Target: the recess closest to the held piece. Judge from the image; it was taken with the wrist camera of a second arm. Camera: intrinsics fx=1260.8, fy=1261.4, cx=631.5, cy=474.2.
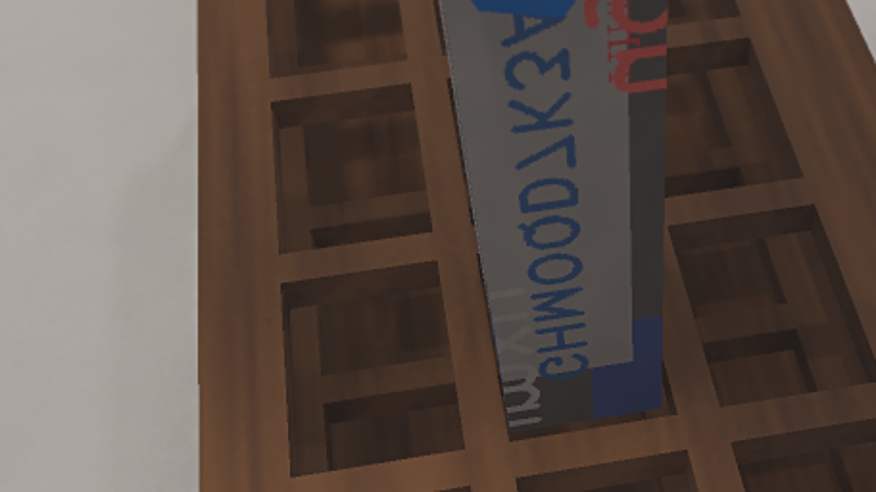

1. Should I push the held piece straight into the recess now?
Yes. It's lined up and straight, so slide it straight in.
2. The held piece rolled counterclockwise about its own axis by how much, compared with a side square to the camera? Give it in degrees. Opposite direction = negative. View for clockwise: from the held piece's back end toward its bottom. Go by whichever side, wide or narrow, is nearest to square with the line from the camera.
5.7
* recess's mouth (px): (572,330)
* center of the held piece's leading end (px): (566,330)
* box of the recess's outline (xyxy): [476, 231, 677, 442]
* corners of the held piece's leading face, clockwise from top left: (480,258), (617,238), (661,409), (510,434)
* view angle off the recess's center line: 40.6°
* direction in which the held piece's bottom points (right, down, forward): [0.01, 0.55, 0.83]
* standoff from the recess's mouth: 0.2 mm
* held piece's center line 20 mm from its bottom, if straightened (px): (555,197)
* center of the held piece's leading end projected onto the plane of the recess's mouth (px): (566,332)
